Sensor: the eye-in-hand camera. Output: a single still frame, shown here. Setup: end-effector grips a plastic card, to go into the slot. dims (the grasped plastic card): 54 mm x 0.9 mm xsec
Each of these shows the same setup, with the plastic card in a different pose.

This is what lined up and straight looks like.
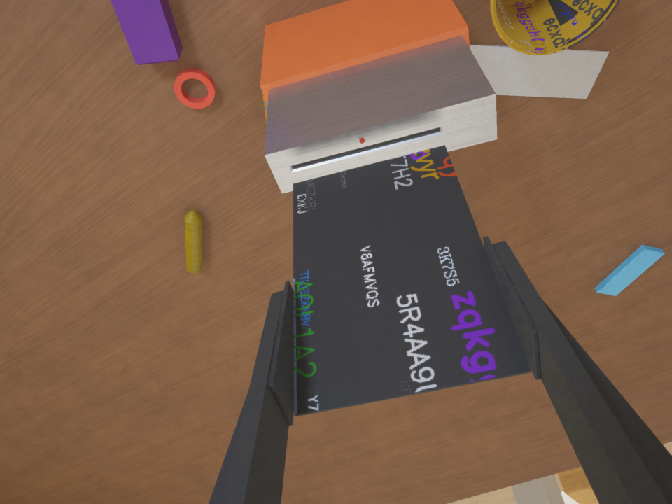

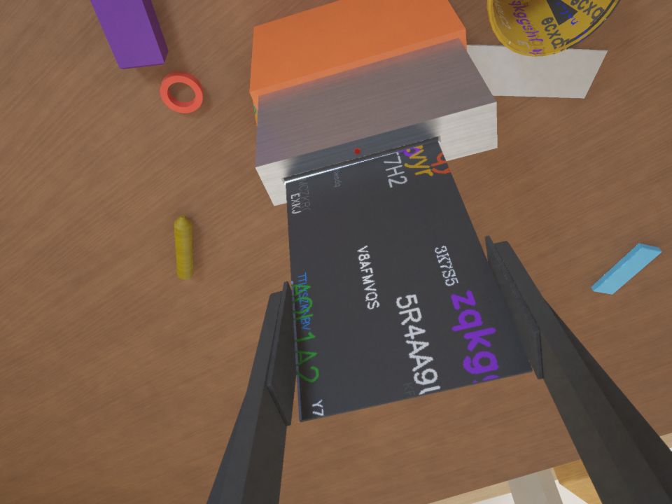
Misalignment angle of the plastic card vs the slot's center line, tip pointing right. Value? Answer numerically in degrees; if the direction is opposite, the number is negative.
-1
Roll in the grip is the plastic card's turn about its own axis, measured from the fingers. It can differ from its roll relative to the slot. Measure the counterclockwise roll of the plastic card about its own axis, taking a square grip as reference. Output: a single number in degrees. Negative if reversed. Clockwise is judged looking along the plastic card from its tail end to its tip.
0
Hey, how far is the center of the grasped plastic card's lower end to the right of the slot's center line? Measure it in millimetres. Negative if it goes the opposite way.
0
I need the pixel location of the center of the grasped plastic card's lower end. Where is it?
(360, 162)
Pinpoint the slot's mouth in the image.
(359, 160)
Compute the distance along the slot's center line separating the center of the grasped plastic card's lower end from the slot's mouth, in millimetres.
1

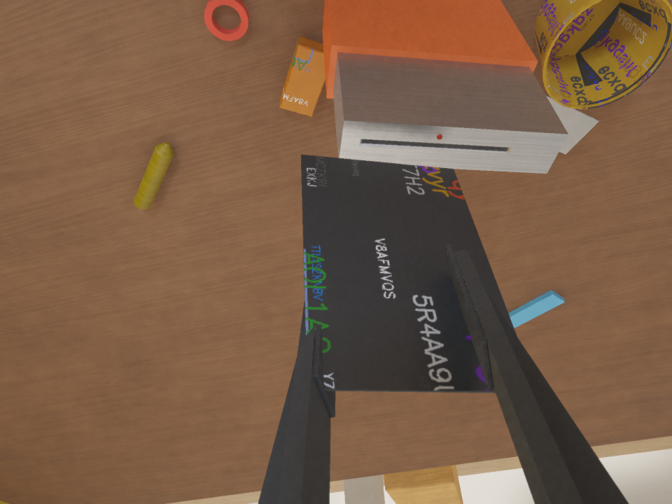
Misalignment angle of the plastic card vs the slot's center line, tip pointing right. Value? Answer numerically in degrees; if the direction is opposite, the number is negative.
-2
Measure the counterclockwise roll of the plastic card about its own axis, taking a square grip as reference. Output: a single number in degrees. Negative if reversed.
-24
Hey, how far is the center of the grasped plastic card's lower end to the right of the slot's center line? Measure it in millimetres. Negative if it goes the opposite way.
-21
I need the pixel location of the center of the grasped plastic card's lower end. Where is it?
(379, 162)
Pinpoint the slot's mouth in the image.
(436, 146)
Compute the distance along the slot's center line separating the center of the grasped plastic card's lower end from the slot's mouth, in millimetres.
10
